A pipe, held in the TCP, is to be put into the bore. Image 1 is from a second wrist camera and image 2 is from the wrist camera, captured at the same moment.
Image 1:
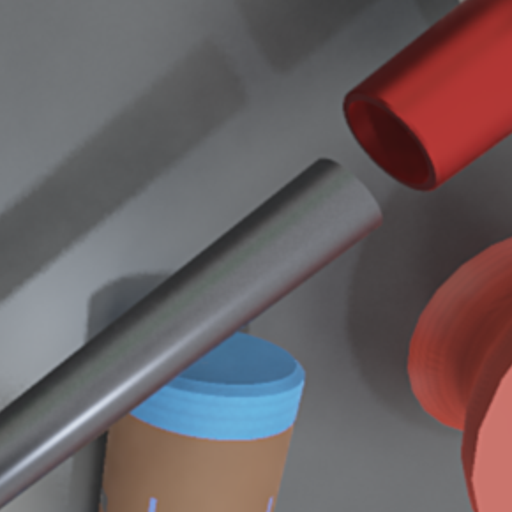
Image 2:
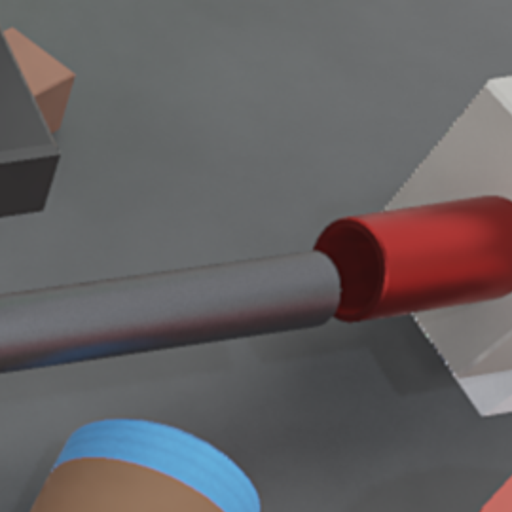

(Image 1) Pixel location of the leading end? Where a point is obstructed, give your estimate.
(348,192)
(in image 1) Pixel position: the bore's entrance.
(387,143)
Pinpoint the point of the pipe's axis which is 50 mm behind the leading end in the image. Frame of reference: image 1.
(121,366)
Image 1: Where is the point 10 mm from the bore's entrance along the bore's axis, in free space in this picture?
(335,182)
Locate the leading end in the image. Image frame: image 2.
(311,289)
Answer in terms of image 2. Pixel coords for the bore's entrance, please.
(345,270)
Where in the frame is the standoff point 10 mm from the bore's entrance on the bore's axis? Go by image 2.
(300,278)
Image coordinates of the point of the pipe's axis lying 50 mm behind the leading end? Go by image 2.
(83,322)
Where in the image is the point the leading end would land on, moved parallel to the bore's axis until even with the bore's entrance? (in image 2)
(352,282)
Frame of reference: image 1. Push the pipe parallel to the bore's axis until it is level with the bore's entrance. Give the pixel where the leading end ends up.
(395,156)
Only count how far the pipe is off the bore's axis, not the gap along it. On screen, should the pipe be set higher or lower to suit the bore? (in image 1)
higher
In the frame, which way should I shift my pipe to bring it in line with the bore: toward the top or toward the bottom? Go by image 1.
top
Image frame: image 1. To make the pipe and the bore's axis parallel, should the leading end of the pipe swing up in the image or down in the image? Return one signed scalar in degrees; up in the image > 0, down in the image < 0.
-1
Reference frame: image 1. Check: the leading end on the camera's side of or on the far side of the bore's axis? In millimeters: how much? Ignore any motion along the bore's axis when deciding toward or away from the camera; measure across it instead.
far side, 1.6 mm
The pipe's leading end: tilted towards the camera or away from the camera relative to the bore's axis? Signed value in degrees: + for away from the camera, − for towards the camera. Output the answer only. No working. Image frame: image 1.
1
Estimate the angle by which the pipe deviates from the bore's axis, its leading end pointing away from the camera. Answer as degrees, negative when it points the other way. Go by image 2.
1
